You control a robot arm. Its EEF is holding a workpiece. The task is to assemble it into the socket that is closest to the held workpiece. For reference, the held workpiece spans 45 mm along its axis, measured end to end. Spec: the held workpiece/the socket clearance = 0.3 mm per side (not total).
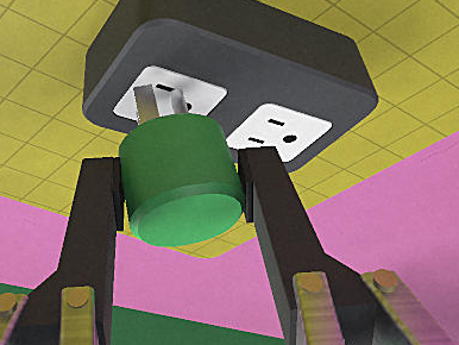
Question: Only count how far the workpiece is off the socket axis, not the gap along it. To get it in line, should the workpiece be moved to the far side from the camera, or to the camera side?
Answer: To the far side from the camera, 7.2 mm.

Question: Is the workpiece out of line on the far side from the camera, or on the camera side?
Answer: On the camera side, 7.2 mm.

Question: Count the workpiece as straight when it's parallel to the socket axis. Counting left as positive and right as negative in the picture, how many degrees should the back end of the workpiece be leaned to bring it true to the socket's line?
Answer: 9°

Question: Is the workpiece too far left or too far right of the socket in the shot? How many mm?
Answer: Left, 3.6 mm

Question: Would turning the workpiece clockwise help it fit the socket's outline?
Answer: Yes.

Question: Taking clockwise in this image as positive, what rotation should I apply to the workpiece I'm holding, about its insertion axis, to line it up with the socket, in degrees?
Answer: +31°

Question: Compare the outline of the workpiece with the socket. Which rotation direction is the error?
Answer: Counterclockwise
